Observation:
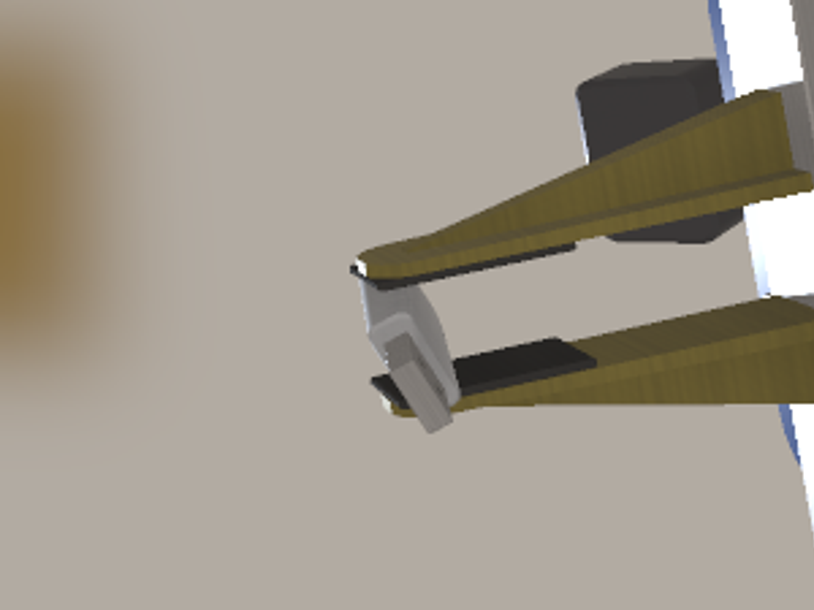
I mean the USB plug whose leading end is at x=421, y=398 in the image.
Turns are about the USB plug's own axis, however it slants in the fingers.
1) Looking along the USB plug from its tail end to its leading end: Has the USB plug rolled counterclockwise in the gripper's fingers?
no

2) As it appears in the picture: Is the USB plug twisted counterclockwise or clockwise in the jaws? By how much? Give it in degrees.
counterclockwise, 22 degrees
